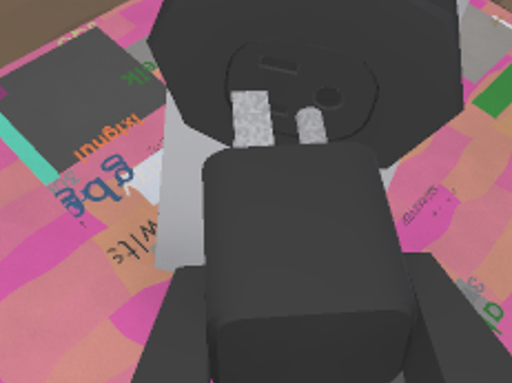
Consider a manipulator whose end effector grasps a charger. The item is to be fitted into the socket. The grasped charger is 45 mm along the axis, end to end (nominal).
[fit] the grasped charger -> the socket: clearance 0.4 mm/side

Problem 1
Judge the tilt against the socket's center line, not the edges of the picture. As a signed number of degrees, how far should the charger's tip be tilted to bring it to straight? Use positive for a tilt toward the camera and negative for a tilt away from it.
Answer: +5°

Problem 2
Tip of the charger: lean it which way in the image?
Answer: Right

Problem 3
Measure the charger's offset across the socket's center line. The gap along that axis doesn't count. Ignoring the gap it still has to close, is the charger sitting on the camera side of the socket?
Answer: Yes

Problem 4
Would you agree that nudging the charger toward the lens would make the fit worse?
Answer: Yes

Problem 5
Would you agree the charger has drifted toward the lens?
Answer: Yes

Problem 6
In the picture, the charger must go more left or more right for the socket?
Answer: More right

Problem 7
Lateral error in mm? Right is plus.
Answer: -3.4 mm

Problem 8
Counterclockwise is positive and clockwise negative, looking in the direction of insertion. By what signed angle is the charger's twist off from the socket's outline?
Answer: +8°
